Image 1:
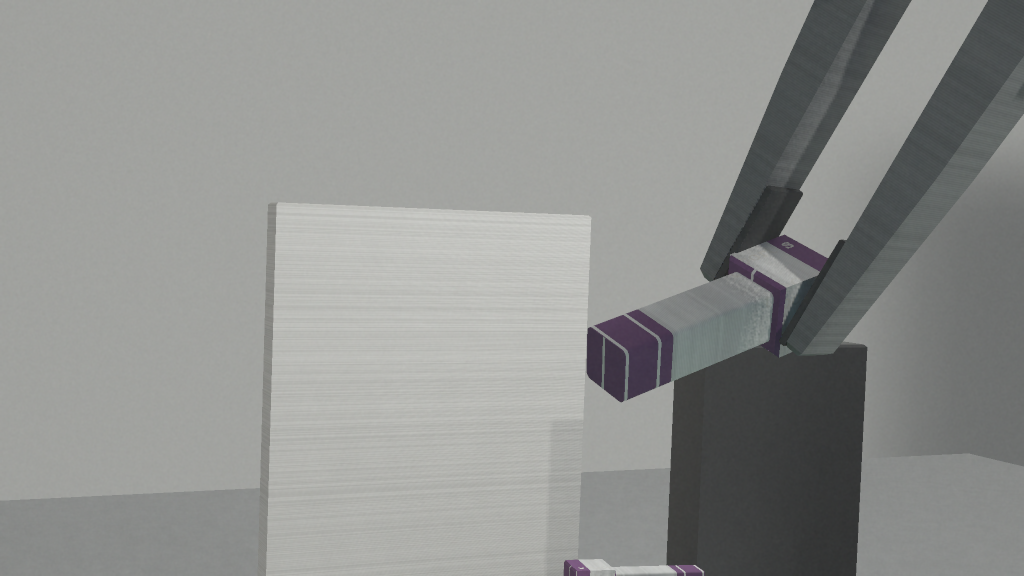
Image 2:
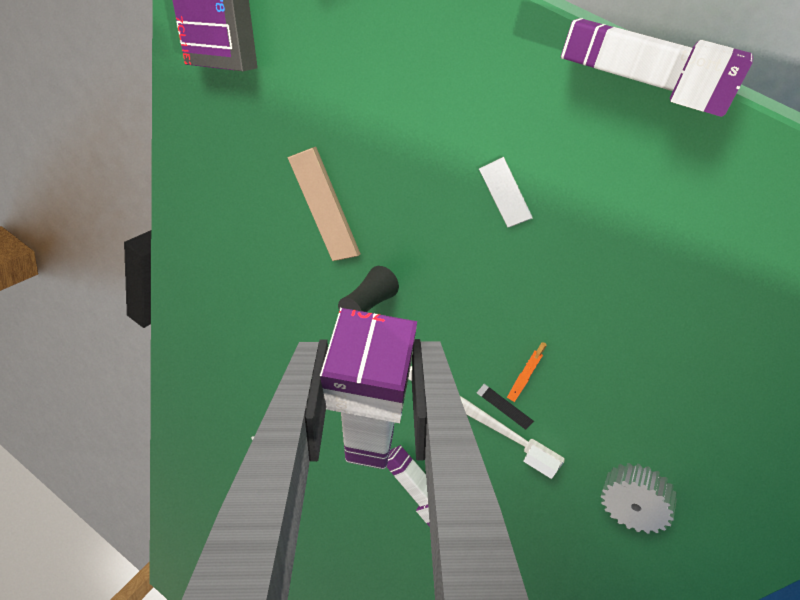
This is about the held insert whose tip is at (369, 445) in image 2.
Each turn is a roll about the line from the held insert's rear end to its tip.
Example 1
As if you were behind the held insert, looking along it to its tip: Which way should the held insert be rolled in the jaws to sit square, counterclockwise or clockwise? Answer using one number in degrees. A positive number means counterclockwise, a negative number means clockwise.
11
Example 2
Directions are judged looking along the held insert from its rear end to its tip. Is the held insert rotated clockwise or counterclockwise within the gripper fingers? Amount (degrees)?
11° clockwise
